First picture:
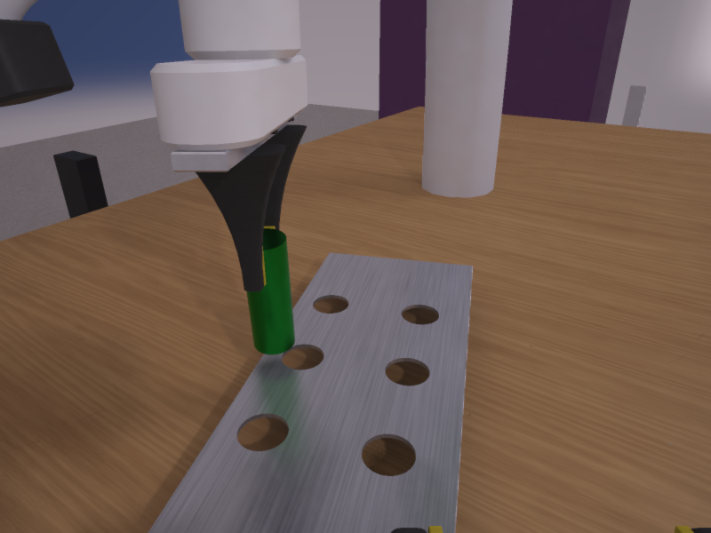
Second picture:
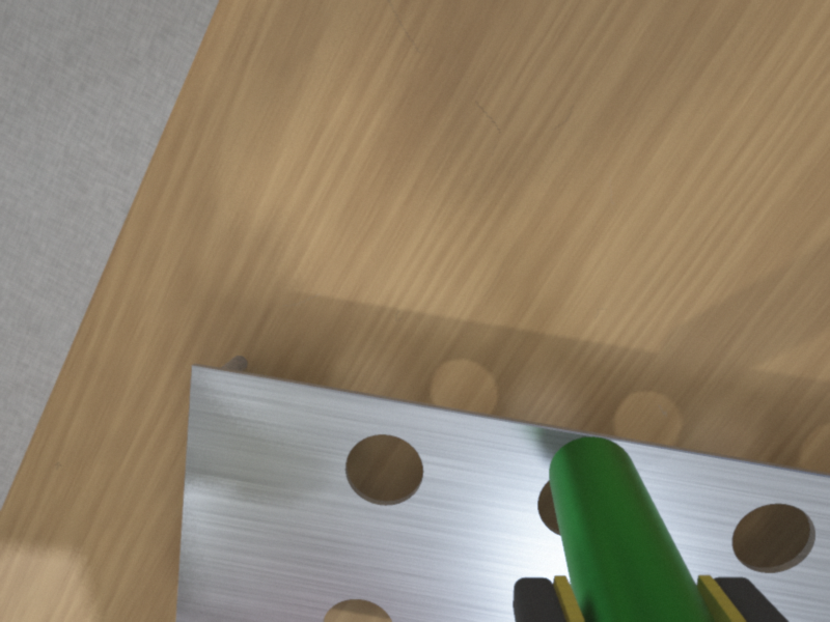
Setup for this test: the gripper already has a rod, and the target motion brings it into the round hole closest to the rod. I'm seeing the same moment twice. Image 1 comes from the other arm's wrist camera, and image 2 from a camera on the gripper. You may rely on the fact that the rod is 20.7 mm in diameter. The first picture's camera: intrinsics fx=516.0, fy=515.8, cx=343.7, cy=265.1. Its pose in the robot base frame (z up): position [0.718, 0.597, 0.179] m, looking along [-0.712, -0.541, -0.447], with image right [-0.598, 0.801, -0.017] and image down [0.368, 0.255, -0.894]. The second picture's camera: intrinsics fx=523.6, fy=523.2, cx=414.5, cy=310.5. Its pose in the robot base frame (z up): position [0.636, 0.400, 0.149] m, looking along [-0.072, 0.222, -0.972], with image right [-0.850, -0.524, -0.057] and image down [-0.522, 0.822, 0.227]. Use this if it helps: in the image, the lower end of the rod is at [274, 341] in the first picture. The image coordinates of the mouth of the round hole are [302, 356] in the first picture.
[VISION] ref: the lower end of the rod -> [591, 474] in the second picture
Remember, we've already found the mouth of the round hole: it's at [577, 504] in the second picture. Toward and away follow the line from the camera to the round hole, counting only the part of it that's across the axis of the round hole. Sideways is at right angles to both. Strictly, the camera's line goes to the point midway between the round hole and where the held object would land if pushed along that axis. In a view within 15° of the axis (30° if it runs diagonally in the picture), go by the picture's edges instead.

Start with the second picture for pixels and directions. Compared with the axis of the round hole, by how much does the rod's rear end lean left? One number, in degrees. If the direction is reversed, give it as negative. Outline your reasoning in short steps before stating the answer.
Tip at [591, 474]
30 mm back along its center line: [620, 557]
If it were straight, that would be at [633, 557]
The difference has a component of 12.0 px left
At about 5.28 px/mm, that's 12.0 / 5.28 = 2.3 mm
Its rear end leans asin(2.3 / 30) = 4° that way, so its tip points right
Answer: 4

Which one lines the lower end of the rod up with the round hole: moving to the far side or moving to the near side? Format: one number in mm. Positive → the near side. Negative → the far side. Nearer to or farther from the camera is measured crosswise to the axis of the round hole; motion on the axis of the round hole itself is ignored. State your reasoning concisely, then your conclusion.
The second picture: tip at [591, 474], round hole at [577, 504]
The first picture: tip at [274, 341], round hole at [302, 356]
Let g be the gap along the axis, d the offset away from the second picture's camera, and s the offset to the right in the second picture
s ≈ 6.4 mm
In the second picture it looks -5.4 mm out along the axis: 0.58 g + 0.82 d - 0.03 s = -5.4
In the first picture it looks 8.7 mm out along the axis: 0.81 g + 0.15 d + 0.57 s = 8.7
Solving: g = 8.5 mm, d = -12.4 mm
Answer: -12.4

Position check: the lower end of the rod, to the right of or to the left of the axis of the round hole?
right
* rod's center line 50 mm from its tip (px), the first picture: [264, 254]
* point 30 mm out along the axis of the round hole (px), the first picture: [299, 305]
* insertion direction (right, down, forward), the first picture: [0.02, 0.89, 0.45]
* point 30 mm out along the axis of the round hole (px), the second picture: [611, 586]
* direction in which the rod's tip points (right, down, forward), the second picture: [0.14, -0.23, 0.96]
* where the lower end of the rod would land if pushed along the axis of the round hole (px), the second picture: [582, 457]
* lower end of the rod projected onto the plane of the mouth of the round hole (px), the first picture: [275, 355]

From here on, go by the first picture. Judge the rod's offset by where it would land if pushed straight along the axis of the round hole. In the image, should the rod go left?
No

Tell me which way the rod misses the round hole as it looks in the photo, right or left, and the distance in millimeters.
Left, 13.5 millimeters

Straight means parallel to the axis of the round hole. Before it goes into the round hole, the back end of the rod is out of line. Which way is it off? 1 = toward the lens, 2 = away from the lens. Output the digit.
1

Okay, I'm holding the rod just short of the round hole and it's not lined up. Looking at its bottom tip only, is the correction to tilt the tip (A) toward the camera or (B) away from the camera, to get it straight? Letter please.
A

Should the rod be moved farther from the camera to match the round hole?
No
